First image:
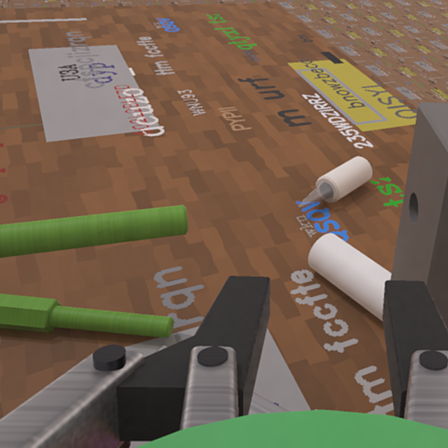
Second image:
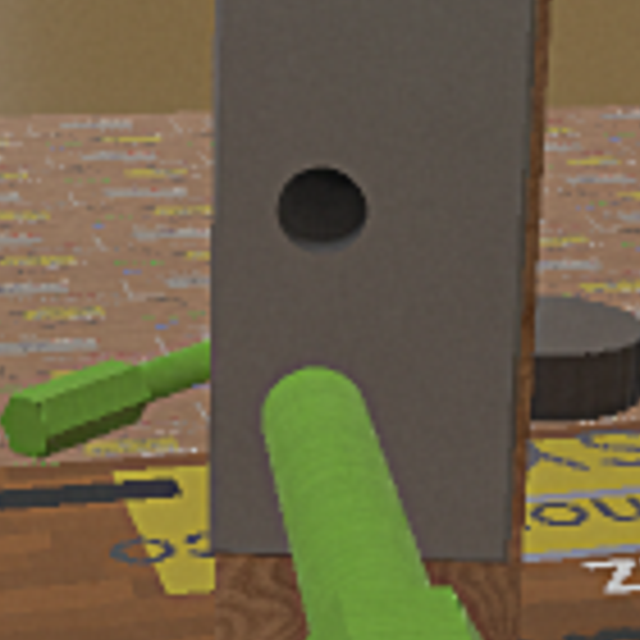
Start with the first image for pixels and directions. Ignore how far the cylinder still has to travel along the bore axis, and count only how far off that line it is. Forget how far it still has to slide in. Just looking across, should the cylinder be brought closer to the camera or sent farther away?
farther away

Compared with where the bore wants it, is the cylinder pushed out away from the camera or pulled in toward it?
Pulled in

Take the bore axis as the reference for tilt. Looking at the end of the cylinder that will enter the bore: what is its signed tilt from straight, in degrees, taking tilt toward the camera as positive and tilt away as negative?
-8°

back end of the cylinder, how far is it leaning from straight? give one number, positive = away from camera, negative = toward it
-8°

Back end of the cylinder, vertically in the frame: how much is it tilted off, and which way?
6°, down

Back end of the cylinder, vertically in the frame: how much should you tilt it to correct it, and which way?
6°, up

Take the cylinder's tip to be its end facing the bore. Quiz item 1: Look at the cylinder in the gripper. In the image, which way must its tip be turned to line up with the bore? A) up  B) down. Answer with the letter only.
B

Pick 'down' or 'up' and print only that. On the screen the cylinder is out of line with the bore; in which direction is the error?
down
